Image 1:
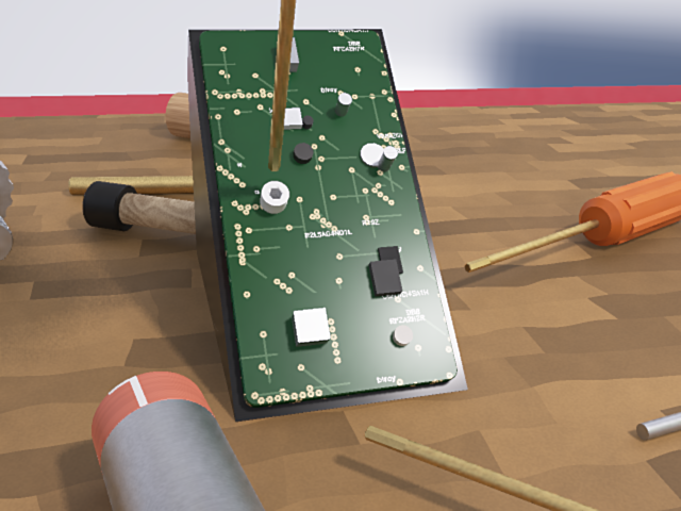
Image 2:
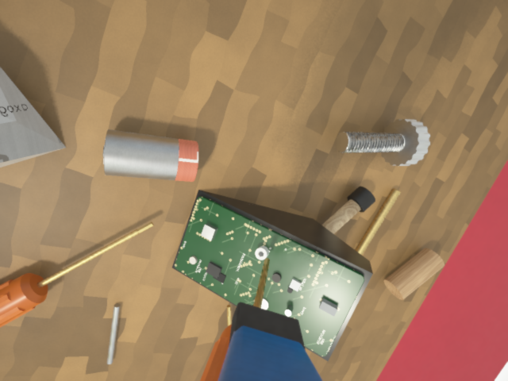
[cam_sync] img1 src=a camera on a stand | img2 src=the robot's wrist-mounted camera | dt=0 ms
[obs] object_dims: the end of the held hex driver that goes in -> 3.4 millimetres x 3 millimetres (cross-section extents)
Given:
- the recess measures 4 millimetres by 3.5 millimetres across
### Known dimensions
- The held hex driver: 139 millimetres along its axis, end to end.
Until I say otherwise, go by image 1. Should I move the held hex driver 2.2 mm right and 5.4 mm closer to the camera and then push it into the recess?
Not yet. Swing the held hex driver's back end 6 degrees right and 10 degrees closer to the camera, pivoting on its tip. Then make that move, and push it straight in.
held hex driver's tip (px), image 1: (274, 167)
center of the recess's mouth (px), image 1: (275, 193)
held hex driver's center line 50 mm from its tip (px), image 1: (286, 20)
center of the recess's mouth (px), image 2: (260, 254)
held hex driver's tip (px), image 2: (267, 260)
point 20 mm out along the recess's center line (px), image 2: (250, 264)
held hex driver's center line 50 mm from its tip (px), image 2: (257, 303)
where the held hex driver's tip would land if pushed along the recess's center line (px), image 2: (269, 258)
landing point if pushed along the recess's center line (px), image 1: (272, 175)
